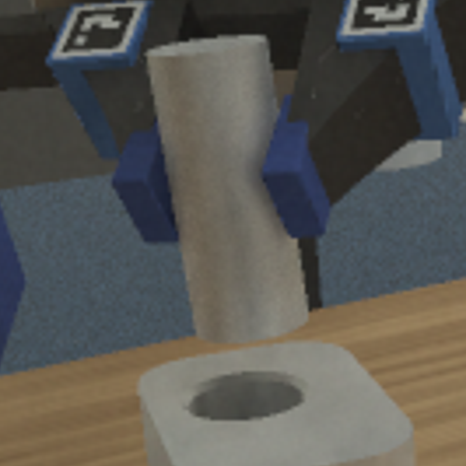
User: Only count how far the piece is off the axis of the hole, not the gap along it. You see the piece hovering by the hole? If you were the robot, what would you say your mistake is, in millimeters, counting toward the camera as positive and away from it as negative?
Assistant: -6.3 mm
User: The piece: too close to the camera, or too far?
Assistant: Too far
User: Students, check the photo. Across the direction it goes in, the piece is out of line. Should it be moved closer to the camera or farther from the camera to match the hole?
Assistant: Closer
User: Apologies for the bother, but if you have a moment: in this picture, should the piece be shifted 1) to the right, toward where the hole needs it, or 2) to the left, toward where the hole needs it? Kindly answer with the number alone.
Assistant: 2
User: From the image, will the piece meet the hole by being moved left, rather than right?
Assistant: Yes
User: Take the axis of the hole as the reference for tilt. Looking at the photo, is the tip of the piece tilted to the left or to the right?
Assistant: To the right.
